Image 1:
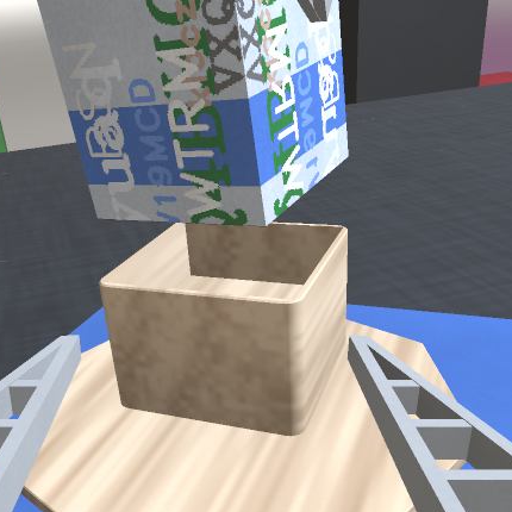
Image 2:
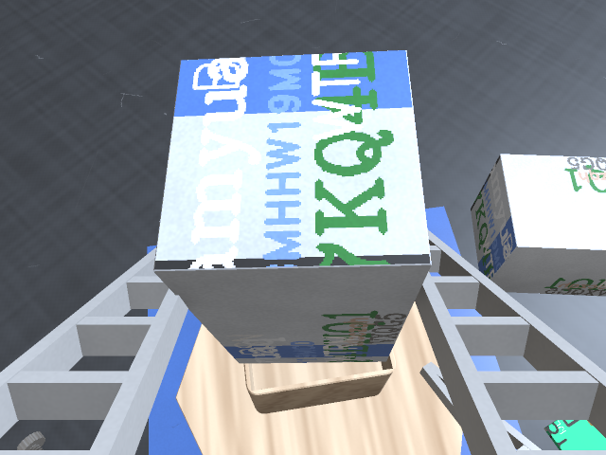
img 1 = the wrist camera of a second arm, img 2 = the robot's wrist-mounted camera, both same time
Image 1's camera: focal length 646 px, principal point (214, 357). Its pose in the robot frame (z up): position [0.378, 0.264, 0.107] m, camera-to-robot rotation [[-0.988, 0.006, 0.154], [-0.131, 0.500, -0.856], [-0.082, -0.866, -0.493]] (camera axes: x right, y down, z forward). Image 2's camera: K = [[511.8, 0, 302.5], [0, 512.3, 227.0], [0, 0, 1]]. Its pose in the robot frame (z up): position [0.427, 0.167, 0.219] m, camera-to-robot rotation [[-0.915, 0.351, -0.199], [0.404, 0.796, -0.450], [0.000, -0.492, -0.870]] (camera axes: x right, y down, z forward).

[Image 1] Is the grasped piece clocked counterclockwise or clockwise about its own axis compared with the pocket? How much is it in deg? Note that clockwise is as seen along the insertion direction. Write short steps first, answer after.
Across its lower end, its midline runs from (152, 186) to (311, 188)
Matched to the pocket, that would run from (145, 191) to (316, 183)
So it's rolled about 9° clockwise
Answer: Clockwise, 9°

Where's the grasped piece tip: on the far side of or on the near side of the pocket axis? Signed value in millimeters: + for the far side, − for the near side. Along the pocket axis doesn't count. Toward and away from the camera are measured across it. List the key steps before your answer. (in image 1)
Image 1: lower end at (226, 187), pocket at (229, 252)
Image 2: lower end at (311, 292), pocket at (311, 312)
Let g be the gap along the axis, d the offset away from image 1's camera, and s the offset to the right in image 1
s ≈ 0.3 mm
In image 1 it looks 15.5 mm out along the axis: 0.94 g + 0.35 d = 15.5
In image 2 it looks 6.2 mm out along the axis: 0.34 g + 0.78 d + 0.53 s = 6.2
Solving: g = 16.2 mm, d = 0.7 mm
Answer: 0.7

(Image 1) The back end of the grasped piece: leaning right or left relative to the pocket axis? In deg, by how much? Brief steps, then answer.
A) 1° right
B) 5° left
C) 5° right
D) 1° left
Lower end at (226, 187)
30 mm back along its center line: (203, 52)
If it were straight, that would be at (216, 50)
The difference has a component of 12.5 px left
At about 4.62 px/mm, that's 12.5 / 4.62 = 2.7 mm
Its back end leans asin(2.7 / 30) = 5° that way, so its lower end points right
Answer: B

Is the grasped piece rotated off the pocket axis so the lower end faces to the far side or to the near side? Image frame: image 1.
Far side

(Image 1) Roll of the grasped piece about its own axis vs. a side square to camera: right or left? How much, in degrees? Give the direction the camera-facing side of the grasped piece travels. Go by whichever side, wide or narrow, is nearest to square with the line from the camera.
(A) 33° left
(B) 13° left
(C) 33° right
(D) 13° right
A

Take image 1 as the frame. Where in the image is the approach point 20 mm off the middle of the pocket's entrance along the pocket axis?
(224, 172)

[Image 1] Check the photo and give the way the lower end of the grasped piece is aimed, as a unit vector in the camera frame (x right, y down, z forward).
[0.17, 0.84, 0.52]

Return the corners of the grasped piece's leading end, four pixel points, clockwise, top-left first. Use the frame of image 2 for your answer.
(245, 231), (376, 227), (386, 361), (239, 363)

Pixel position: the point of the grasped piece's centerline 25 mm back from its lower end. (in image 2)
(307, 264)

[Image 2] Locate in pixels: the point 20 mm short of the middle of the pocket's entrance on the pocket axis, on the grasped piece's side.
(312, 289)

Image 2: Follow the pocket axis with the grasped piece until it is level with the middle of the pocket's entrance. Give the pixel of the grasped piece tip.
(310, 310)

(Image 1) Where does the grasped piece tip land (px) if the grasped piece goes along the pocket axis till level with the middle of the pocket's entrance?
(230, 251)

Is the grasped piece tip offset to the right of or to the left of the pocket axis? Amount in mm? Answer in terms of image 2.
Left, 0.1 mm
